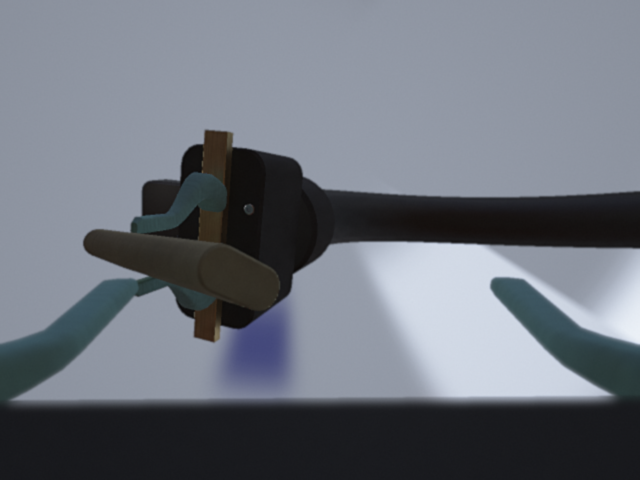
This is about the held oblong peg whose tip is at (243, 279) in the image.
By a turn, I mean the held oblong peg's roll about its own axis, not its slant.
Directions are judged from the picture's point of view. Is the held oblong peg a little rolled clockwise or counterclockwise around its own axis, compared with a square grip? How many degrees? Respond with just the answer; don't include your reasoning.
28° clockwise
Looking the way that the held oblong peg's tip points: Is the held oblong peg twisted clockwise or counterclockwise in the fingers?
Counterclockwise
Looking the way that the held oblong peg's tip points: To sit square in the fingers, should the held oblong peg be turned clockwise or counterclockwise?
Clockwise
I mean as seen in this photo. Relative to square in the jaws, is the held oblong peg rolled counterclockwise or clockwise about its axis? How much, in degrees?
28° clockwise
